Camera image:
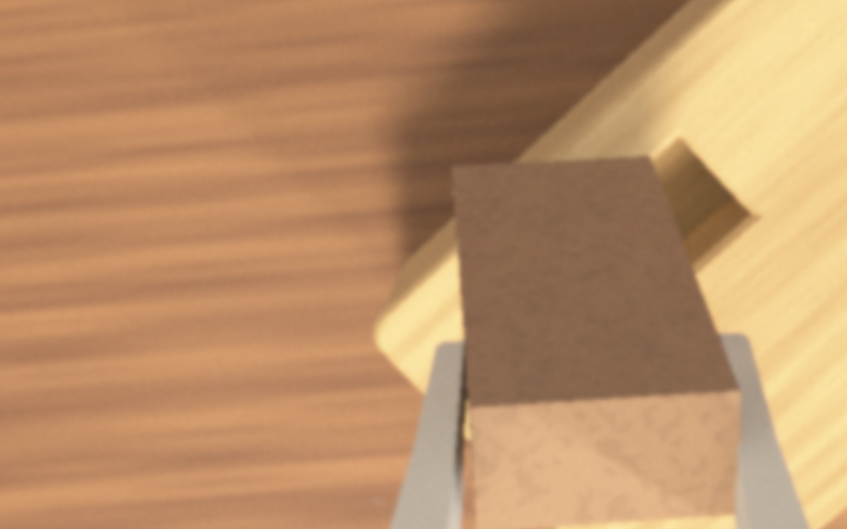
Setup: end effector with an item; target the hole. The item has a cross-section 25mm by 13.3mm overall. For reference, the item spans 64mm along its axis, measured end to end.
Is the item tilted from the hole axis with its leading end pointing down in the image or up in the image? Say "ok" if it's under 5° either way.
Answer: Up

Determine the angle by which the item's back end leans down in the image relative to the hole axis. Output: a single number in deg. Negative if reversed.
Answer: 9

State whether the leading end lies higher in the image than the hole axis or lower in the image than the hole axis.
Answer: Higher

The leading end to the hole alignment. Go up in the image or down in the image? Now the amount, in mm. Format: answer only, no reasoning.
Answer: Down, 6.1 mm

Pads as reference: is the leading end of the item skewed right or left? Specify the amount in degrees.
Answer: Left, 5°

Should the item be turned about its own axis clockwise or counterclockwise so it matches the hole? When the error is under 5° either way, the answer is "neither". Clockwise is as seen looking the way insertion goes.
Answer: Counterclockwise

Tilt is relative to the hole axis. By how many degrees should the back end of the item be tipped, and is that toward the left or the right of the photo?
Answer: 7°, toward the left.

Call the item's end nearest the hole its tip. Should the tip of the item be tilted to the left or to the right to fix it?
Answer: The tip should be tilted to the right.

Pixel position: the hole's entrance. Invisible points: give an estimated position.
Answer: (643, 241)

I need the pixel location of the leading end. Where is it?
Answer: (553, 210)

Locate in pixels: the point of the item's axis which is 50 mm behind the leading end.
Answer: (592, 394)

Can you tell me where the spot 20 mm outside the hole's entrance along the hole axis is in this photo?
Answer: (644, 279)

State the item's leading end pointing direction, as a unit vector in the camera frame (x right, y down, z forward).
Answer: [-0.06, -0.38, 0.92]

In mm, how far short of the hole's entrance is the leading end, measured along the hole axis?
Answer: Can't tell exactly when looking along the axis: roughly 5 to 29 mm. A look from the side would help.

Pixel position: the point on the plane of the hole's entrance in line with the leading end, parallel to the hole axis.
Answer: (555, 195)
